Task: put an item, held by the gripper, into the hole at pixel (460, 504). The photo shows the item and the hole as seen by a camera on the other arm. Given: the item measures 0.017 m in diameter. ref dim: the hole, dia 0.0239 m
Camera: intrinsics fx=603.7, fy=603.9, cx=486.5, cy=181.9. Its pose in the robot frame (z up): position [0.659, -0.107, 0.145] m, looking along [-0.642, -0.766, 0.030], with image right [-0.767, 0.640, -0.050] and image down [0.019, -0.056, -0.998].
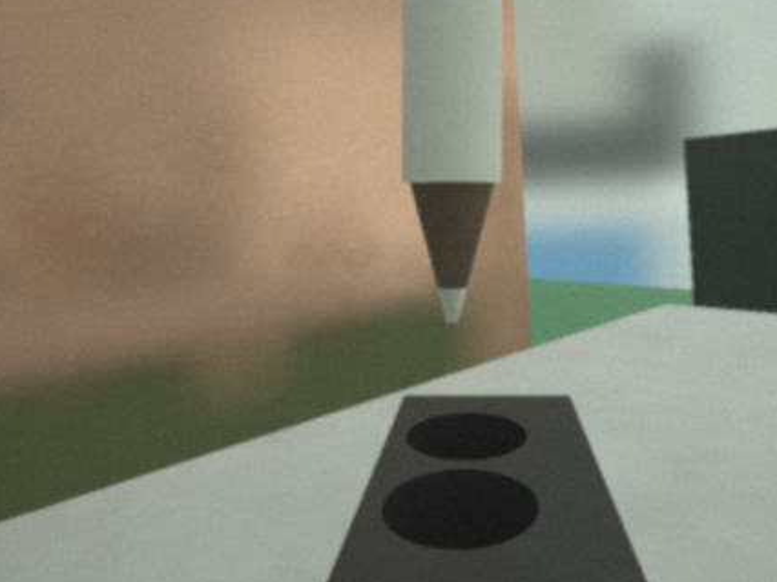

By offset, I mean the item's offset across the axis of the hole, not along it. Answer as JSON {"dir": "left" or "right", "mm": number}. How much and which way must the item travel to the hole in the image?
{"dir": "right", "mm": 1}
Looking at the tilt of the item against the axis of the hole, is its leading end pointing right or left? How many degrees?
0.1 degrees right
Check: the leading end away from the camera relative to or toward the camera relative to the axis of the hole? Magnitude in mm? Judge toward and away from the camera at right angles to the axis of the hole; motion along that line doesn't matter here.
11 mm away
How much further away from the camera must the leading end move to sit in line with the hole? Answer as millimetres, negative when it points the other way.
-11
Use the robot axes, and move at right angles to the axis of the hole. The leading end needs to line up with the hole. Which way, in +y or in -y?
+y
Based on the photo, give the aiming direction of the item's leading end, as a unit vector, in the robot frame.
[0.03, -0.05, -1.00]
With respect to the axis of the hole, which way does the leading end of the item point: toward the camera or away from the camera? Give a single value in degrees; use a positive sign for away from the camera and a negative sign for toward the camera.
0.5
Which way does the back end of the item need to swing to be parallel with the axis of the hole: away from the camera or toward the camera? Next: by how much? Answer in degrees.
0.5 degrees away
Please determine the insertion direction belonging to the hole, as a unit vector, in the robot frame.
[0.03, -0.04, -1.00]
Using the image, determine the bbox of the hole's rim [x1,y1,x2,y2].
[381, 469, 539, 549]
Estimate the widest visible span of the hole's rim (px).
158
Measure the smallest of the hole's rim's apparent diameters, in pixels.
81
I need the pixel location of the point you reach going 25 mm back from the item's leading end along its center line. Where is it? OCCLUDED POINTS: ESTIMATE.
(452, 175)
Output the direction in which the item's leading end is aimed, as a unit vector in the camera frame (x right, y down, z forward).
[0.00, 1.00, -0.01]
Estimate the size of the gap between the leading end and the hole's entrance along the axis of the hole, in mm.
25
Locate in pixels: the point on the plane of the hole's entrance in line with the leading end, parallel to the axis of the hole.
(452, 471)
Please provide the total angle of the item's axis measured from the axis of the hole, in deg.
0.5
